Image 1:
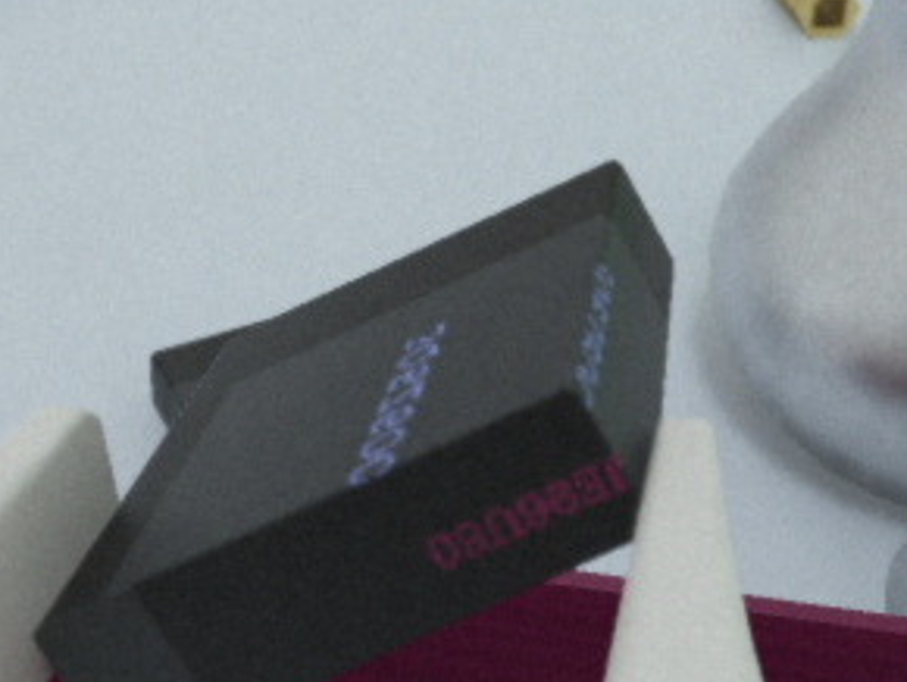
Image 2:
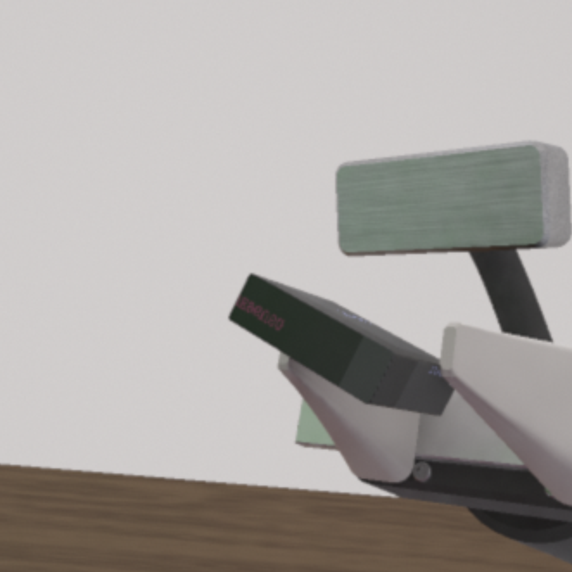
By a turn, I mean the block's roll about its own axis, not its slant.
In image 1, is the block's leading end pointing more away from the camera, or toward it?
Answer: away
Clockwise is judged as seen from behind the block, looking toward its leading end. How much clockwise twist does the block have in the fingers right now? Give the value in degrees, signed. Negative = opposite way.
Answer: -26
